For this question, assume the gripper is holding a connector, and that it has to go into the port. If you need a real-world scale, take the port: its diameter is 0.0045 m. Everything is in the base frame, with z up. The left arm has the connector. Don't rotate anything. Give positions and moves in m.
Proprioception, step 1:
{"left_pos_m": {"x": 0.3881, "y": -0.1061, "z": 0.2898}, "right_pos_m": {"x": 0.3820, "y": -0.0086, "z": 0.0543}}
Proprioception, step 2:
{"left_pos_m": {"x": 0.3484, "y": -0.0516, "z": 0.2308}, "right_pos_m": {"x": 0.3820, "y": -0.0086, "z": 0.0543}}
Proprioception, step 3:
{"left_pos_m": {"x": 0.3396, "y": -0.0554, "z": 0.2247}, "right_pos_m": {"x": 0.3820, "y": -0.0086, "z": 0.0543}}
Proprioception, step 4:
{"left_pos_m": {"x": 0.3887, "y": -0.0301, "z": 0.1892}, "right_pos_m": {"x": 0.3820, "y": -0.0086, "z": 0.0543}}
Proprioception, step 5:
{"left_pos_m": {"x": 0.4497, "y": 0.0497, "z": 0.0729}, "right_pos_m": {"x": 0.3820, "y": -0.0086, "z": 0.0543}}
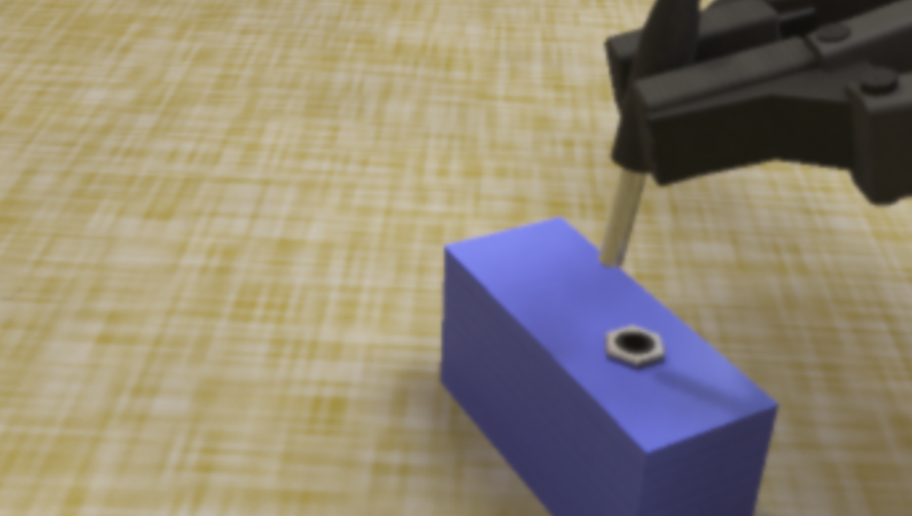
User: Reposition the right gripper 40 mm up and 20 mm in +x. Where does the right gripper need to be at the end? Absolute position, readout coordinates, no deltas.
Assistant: {"x": 0.4020, "y": -0.0086, "z": 0.0943}

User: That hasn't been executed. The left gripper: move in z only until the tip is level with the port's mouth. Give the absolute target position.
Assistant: {"x": 0.4497, "y": 0.0497, "z": 0.0593}
